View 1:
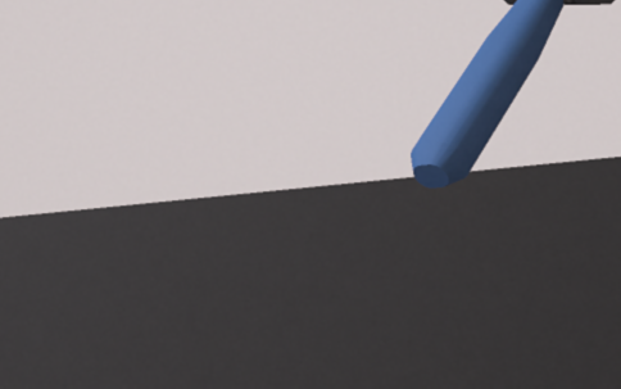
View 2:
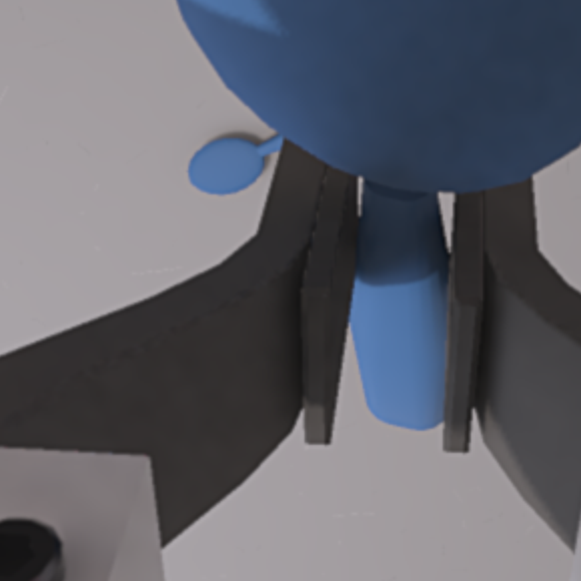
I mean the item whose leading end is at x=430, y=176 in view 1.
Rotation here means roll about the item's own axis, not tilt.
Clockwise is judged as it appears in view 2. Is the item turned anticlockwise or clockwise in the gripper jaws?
clockwise
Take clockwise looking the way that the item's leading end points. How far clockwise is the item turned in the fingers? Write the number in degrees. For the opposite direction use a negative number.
10
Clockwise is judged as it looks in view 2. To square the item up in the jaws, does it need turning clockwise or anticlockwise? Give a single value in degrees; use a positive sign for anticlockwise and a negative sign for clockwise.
10
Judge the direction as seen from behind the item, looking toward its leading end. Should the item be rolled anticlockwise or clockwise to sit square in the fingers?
anticlockwise
